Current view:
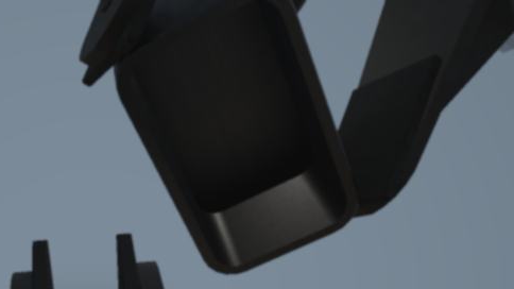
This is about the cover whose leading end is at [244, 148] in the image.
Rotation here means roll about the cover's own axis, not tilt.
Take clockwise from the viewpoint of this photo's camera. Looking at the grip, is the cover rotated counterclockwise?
no
